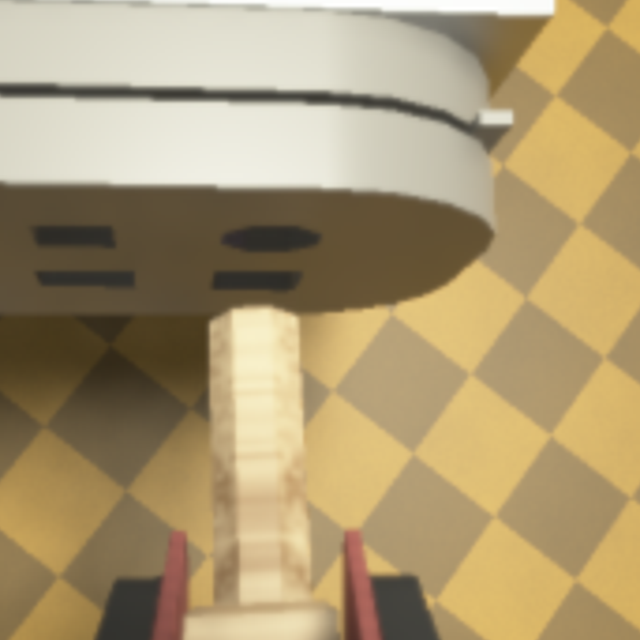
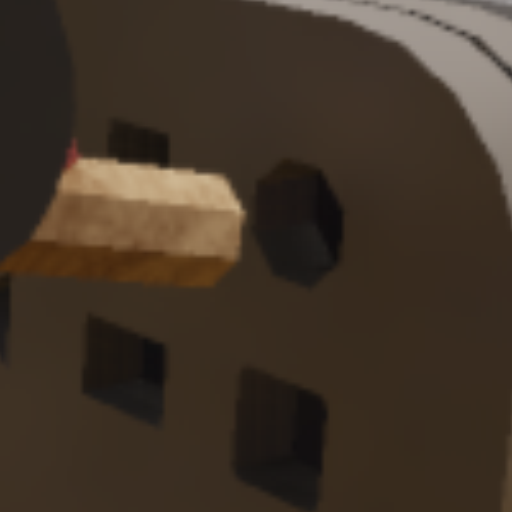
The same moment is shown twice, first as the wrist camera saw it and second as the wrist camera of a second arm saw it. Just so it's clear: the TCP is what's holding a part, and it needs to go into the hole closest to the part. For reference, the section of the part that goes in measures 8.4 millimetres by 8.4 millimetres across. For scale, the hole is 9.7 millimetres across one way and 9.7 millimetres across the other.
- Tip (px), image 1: (254, 322)
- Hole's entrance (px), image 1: (271, 239)
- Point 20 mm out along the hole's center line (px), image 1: (273, 445)
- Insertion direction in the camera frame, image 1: [-0.01, -0.98, 0.19]
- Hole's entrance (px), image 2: (296, 223)
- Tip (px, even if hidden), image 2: (204, 230)
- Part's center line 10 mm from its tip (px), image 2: (108, 220)
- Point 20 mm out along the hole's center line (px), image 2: (101, 257)
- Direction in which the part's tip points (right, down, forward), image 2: [0.71, 0.08, 0.70]
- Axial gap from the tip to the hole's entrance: 8.2 mm
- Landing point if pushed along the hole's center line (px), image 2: (281, 217)
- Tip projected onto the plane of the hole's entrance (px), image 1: (253, 239)
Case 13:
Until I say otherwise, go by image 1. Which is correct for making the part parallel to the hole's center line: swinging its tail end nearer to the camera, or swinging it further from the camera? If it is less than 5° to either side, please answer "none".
Further
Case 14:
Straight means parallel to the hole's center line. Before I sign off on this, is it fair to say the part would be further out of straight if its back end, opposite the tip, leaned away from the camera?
No
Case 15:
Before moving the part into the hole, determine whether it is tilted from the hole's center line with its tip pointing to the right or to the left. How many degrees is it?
Left, 1°
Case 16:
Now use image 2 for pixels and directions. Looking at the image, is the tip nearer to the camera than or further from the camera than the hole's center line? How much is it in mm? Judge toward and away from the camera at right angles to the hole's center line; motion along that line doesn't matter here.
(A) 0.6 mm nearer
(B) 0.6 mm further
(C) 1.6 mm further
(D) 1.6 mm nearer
C
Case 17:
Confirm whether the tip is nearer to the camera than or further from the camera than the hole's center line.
Further
